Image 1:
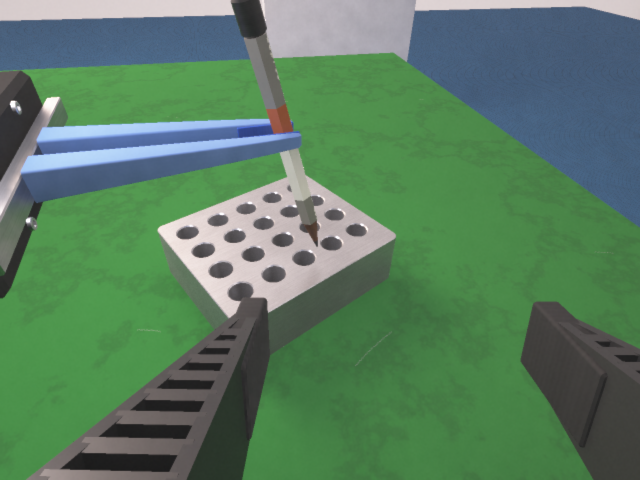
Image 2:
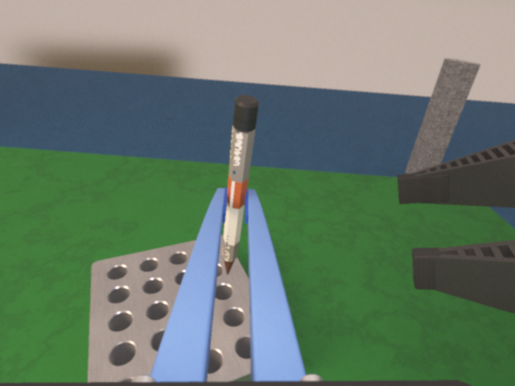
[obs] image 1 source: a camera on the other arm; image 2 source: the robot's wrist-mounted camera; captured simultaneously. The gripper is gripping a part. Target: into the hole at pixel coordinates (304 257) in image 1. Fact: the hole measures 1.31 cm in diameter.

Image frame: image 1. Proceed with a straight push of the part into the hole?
No. Swing the part's upper end 12° to the right and 7° away from the viewer, pivoting on its lower end. Shift the part 7 mm to the left. Then push it straight in.
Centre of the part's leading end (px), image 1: (317, 246)
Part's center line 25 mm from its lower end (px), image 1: (307, 214)
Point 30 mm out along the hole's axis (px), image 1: (303, 215)
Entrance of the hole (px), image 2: (223, 291)
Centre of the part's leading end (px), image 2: (227, 274)
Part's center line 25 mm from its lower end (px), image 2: (229, 252)
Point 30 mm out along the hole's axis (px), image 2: (223, 257)
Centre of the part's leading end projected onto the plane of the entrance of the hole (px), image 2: (227, 283)
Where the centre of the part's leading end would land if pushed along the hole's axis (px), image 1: (317, 257)
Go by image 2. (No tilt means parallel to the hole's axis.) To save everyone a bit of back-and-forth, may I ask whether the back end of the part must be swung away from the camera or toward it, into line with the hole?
Away
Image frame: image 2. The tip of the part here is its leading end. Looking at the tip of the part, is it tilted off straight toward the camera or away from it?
Away
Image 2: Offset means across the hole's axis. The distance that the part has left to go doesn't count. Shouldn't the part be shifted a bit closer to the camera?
Yes
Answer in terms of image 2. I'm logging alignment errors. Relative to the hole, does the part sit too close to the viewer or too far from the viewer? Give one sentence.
It sits too far from the viewer.
